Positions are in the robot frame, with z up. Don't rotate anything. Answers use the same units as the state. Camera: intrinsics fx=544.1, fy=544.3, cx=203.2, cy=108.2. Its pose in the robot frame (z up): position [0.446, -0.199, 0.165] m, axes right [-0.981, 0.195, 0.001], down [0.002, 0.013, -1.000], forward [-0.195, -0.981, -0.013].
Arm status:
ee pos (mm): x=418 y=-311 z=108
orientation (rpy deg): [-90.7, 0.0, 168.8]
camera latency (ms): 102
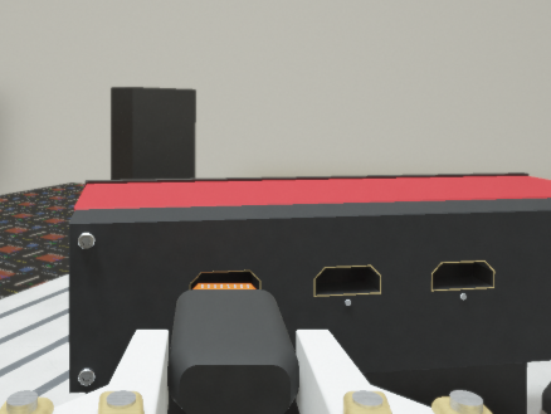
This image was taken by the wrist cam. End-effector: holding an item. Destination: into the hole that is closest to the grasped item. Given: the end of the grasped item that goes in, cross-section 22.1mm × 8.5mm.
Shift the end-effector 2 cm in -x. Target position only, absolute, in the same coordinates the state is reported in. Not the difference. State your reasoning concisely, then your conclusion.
Now at x=418 y=-311 z=108
Move by x=-20 y=0 z=0
x: 418 - 20 = 398
y: -311 + 0 = -311
z: 108 + 0 = 108
=> x=398 y=-311 z=108
